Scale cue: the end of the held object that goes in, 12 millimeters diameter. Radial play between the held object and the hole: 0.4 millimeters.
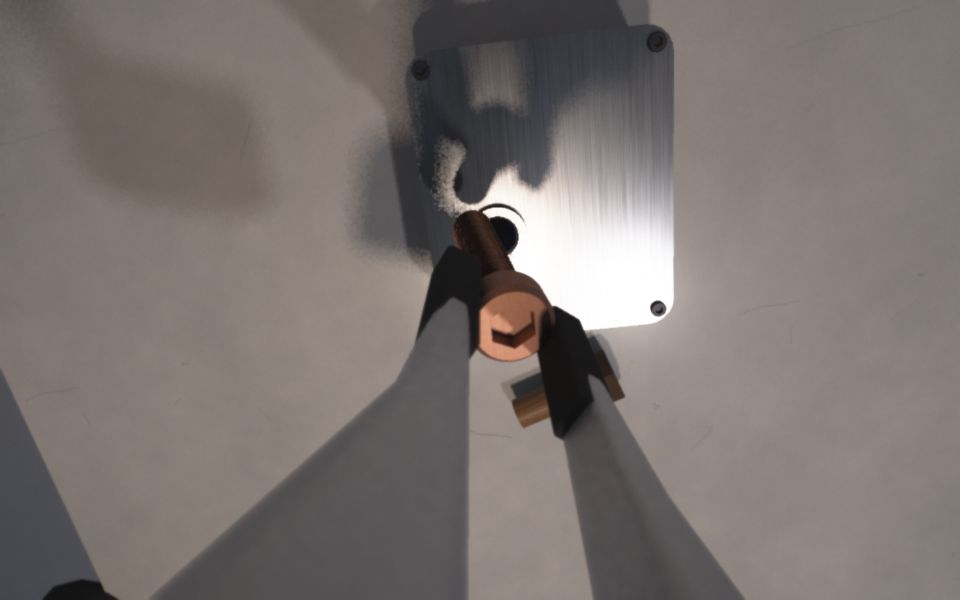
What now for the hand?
Swing the held object's back end 8° left and 5° up in the image, pivoting on its tip. Move the held object 8.6 mm right and 8.3 mm down in the image. Then guide it straight in.
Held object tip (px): x=471, y=227
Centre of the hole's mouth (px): x=497, y=237
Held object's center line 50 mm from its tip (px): x=501, y=299
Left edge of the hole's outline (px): x=478, y=237
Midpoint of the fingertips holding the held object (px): x=507, y=298
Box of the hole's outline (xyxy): [478, 218, 516, 255]
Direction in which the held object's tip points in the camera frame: [-0.15, -0.44, 0.89]

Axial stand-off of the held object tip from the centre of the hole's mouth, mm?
Unclear when looking along the axis: about 13 to 34 mm. A side view would help.
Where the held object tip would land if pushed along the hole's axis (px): x=472, y=213
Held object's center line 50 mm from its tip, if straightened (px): x=470, y=281
